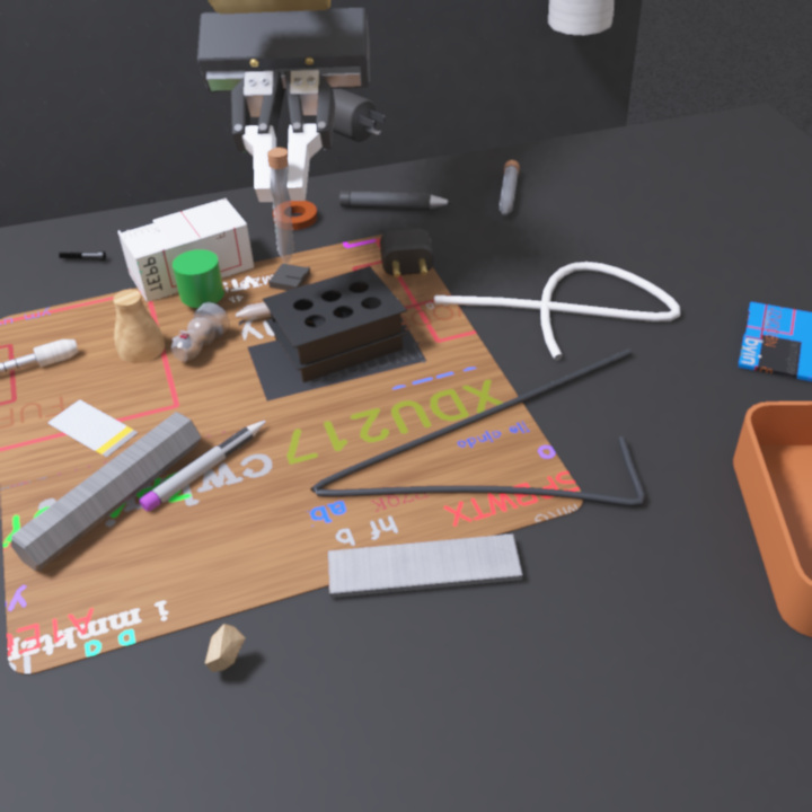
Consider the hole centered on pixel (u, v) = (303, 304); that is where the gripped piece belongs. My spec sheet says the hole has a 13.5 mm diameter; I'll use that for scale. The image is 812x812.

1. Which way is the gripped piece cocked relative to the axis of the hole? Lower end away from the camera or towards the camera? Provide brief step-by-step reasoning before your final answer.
Lower end at [287, 262]
50 mm back along its center line: [280, 190]
If it were straight, that would be at [277, 192]
The difference has a component of 2.2 px away from the camera
At about 0.84 px/mm, that's 2.2 / 0.84 = 2.6 mm
Its tail end leans asin(2.6 / 50) = 3° that way, so its lower end points towards the camera
Answer: Towards

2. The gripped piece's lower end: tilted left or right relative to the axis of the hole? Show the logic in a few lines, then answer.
Lower end at [287, 262]
50 mm back along its center line: [280, 190]
If it were straight, that would be at [277, 192]
The difference has a component of 3.7 px right
At about 1.68 px/mm, that's 3.7 / 1.68 = 2.2 mm
Its tail end leans asin(2.2 / 50) = 3° that way, so its lower end points left
Answer: Left

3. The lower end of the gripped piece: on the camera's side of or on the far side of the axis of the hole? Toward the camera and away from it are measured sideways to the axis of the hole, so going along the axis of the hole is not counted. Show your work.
Lower end at [287, 262], hole at [303, 304]
Gap along the axis ≈ 27.7 mm
Pushed straight in, it lands at [292, 298]
Its miss has a component of 7.5 px away from the camera
Scale that way ≈ 0.91 px/mm
Offset = 7.5 / 0.91 = 8.2 mm
Answer: Far side

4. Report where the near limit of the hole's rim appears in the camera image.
[304, 310]

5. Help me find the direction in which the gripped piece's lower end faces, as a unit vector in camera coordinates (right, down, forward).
[0.00, 0.77, 0.63]
